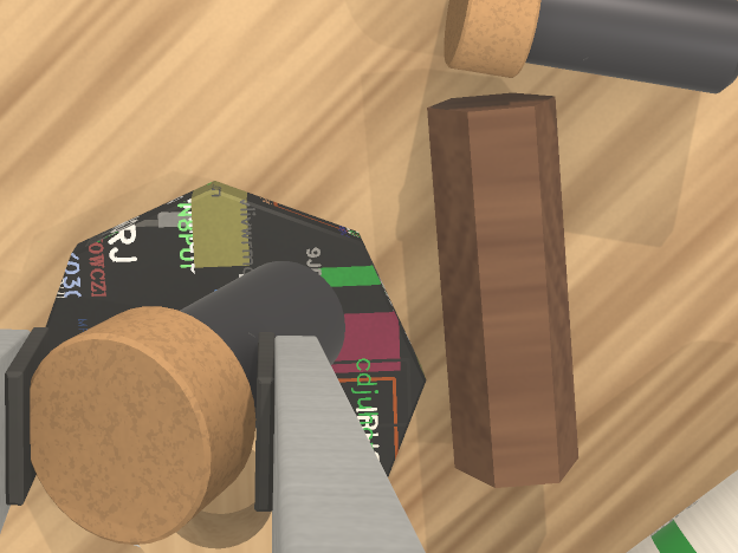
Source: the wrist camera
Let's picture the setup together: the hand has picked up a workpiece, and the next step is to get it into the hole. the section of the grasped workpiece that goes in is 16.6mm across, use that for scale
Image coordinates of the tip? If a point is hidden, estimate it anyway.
(292, 317)
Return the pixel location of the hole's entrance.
(216, 493)
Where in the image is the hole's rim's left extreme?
(158, 490)
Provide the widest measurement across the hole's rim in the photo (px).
116 px
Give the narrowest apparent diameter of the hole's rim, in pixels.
110 px
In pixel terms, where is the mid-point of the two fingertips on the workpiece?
(153, 389)
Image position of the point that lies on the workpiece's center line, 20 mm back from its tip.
(228, 361)
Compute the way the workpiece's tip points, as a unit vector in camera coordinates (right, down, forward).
[0.43, -0.11, 0.90]
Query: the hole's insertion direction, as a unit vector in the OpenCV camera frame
[0.02, -0.12, 0.99]
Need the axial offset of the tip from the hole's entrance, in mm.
11.2 mm
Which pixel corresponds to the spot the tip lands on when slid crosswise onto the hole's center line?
(213, 527)
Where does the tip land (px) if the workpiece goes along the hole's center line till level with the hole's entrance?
(291, 295)
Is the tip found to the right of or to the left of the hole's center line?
right
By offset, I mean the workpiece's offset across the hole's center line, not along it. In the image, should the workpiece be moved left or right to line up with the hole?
Left
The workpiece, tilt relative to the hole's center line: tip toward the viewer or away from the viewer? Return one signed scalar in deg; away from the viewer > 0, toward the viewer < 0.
-1
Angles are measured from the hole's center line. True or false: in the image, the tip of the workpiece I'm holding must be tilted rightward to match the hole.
False
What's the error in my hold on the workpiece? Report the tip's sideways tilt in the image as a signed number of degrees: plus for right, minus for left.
24°
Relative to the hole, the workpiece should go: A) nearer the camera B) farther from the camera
B
